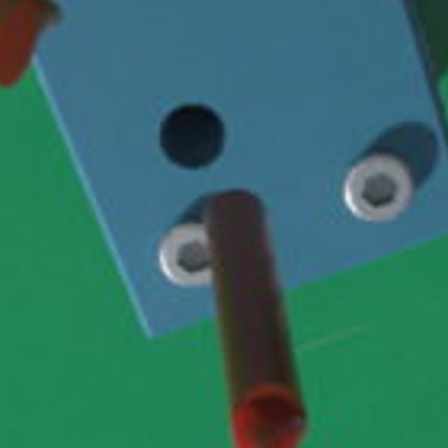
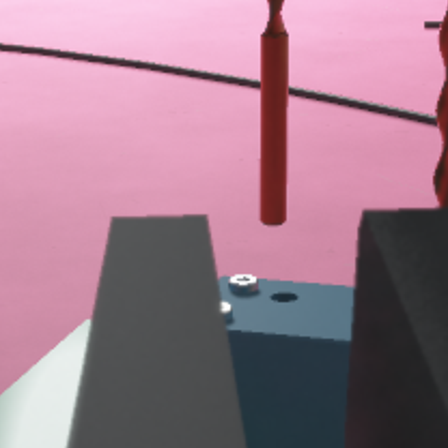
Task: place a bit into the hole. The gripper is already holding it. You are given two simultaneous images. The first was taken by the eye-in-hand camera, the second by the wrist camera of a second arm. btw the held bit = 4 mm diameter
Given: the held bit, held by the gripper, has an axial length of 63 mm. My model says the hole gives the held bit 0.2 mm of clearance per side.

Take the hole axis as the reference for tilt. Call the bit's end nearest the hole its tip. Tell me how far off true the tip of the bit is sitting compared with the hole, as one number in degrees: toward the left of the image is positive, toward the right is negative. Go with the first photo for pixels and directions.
2°
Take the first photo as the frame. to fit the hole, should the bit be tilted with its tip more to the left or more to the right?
right
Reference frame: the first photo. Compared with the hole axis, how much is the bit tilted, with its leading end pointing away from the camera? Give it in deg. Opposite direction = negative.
2
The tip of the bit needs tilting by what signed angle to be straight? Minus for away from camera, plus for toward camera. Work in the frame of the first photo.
+2°
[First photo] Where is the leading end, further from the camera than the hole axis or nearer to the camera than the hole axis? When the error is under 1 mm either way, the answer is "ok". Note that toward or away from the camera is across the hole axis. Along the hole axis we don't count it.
ok
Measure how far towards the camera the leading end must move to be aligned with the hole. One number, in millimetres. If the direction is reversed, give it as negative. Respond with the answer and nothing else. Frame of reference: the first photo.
0
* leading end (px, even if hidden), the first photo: [235, 217]
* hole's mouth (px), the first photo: [192, 136]
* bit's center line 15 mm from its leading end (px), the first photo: [251, 316]
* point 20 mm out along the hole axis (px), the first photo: [198, 266]
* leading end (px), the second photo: [273, 222]
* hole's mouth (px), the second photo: [284, 297]
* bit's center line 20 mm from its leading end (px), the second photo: [274, 90]
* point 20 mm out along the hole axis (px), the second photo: [283, 170]
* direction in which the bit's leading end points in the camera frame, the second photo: [0.02, 0.88, 0.48]
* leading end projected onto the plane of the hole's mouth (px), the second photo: [273, 301]
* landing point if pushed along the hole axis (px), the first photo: [229, 139]
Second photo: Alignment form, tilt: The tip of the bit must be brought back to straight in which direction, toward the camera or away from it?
The tip must be brought back 3° toward the camera.
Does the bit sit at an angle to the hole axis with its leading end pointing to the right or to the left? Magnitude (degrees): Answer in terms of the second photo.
left, 1°
